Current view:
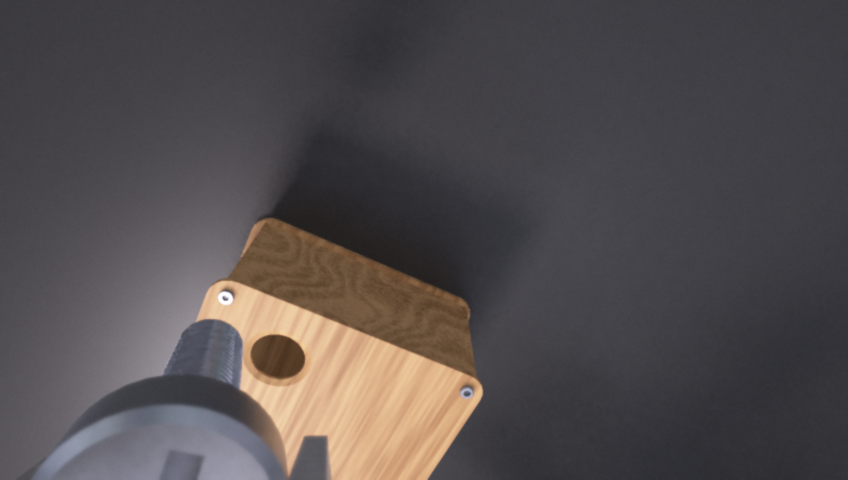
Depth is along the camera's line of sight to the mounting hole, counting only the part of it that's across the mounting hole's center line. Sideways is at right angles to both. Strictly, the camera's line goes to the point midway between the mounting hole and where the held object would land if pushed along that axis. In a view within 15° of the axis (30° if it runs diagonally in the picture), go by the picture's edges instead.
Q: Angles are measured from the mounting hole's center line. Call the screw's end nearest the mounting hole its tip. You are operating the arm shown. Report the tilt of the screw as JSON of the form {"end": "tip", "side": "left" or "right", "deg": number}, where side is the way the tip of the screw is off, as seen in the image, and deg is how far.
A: {"end": "tip", "side": "left", "deg": 6}
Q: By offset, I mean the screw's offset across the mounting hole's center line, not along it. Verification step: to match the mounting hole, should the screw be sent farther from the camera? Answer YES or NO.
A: YES
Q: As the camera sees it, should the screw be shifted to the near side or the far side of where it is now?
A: the far side
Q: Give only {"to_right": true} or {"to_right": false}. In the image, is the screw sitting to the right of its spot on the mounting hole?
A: {"to_right": false}
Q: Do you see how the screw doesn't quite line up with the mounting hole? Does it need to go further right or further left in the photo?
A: It needs to go further right.
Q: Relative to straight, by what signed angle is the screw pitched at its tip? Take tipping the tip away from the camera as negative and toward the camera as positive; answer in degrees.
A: -24°
